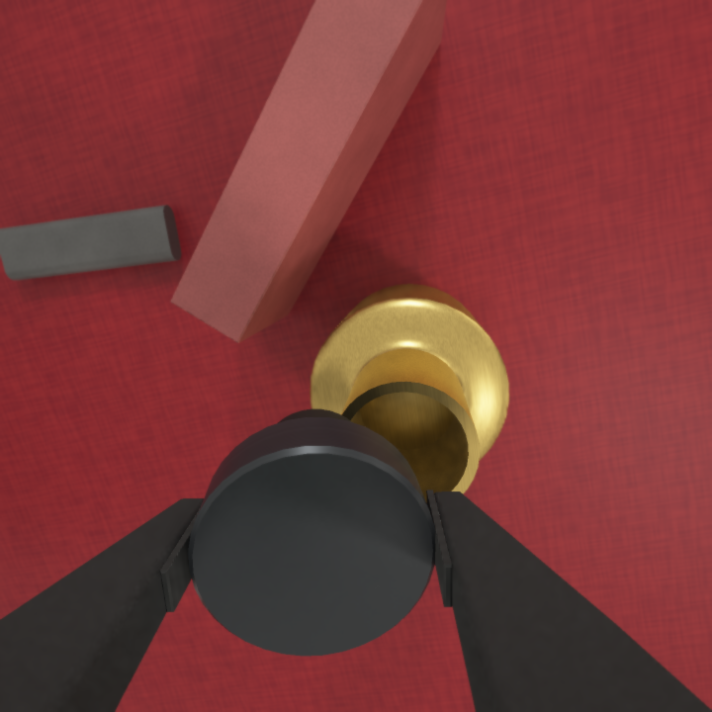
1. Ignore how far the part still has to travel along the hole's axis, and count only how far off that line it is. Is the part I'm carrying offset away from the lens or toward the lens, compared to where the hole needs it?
It's offset away from the lens.

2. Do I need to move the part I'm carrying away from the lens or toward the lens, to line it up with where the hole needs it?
I need to move it toward the lens.

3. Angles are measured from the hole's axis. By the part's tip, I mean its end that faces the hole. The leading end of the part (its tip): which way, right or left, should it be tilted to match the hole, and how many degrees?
Right, 12°

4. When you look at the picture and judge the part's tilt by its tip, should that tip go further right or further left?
The tip should go further right.

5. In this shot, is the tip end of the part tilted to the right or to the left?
It's tilted to the left.

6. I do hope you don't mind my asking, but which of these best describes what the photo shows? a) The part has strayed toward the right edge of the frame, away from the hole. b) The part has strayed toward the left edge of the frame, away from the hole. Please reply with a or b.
b

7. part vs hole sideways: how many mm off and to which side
23 mm, left
